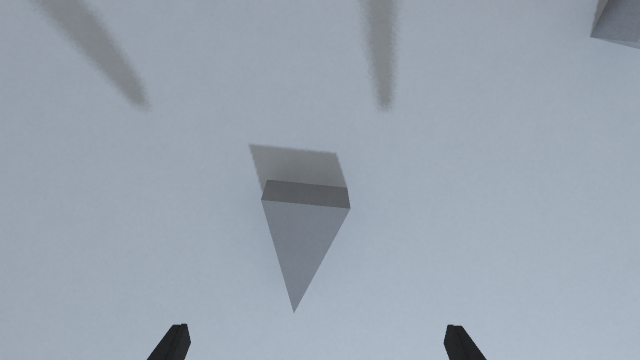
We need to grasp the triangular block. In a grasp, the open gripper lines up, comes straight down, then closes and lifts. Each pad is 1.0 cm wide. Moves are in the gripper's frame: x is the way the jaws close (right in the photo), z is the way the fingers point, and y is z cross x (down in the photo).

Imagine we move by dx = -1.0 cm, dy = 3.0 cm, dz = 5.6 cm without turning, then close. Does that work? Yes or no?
Yes

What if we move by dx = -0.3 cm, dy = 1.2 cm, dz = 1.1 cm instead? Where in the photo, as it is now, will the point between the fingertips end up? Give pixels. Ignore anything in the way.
(311, 330)

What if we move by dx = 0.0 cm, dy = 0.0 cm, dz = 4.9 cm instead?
(317, 250)

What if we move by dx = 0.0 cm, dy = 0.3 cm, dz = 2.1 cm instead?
(317, 296)

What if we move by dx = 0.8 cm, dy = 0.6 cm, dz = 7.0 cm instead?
(332, 235)

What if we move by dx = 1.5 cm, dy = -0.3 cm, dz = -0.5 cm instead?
(360, 338)

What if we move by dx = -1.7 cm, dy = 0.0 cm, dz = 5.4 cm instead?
(284, 243)

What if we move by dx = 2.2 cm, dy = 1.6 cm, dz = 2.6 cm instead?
(365, 310)
